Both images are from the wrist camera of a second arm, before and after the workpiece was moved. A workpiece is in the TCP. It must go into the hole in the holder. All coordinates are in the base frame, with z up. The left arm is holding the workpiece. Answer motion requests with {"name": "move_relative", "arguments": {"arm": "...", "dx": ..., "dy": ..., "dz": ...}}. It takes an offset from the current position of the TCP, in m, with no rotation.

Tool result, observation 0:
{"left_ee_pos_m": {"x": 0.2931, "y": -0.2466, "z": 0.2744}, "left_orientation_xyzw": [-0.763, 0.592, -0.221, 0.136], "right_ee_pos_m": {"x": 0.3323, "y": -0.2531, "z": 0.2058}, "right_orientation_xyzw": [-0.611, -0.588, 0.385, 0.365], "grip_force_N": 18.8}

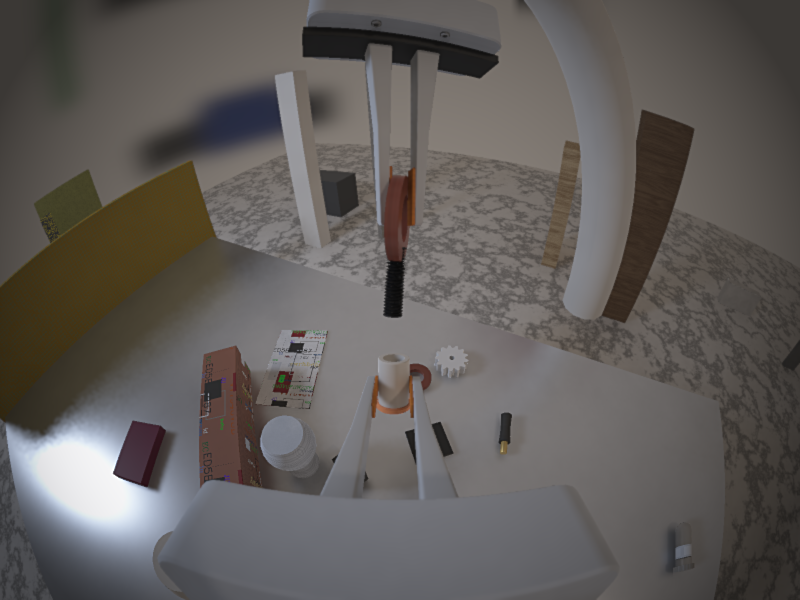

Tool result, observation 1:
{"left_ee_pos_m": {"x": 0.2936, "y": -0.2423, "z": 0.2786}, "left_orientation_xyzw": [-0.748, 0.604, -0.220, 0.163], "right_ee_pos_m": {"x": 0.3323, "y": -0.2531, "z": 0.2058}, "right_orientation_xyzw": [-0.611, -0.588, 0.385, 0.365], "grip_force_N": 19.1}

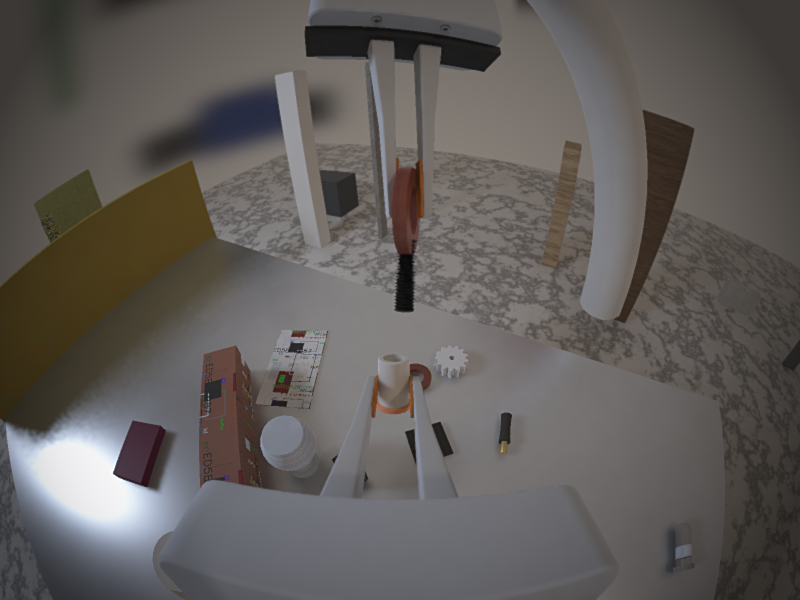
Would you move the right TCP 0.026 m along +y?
{"name": "move_relative", "arguments": {"arm": "right", "dx": 0.0000, "dy": 0.0260, "dz": 0.0000}}
